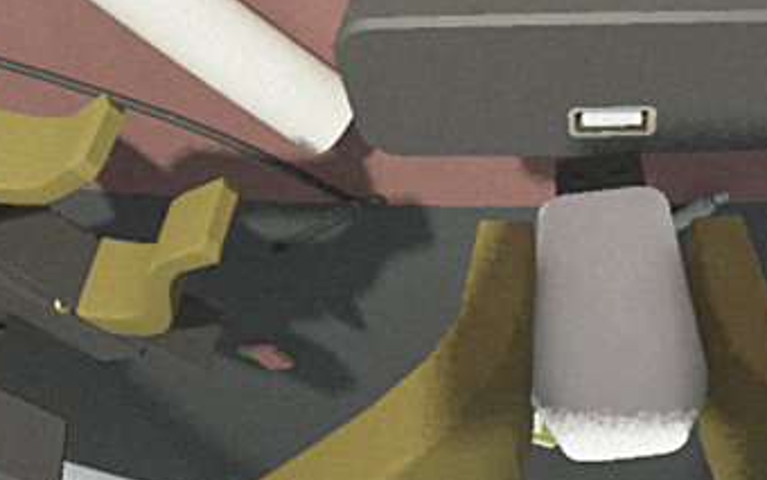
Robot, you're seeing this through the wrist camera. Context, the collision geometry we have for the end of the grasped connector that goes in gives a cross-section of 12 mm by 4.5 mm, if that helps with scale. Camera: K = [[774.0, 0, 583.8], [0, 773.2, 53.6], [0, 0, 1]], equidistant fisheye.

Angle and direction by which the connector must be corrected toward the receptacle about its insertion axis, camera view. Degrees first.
5.3° clockwise

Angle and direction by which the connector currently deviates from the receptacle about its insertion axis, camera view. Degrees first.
5.3° counterclockwise

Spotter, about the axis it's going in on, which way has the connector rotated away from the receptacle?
Counterclockwise

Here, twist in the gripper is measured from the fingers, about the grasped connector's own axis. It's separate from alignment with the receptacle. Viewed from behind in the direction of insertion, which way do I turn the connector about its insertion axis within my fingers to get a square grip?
Clockwise

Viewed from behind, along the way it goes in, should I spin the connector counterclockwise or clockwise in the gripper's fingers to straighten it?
clockwise

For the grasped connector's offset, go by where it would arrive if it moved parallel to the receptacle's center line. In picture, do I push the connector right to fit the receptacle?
Yes

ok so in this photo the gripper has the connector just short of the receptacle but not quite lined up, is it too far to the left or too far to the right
too far to the left

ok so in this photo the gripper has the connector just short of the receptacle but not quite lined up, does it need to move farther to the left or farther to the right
farther to the right

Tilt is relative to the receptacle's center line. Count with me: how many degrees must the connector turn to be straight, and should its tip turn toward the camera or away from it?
21.0 degrees, toward the camera.

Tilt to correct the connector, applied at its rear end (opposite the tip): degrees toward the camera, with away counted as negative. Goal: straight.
-21.0°

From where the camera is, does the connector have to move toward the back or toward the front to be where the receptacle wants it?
back

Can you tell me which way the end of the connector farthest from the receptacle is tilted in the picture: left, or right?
Right

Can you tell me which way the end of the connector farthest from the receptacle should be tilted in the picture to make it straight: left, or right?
Left

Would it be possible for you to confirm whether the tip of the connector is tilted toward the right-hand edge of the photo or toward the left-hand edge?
It is tilted toward the left-hand edge.
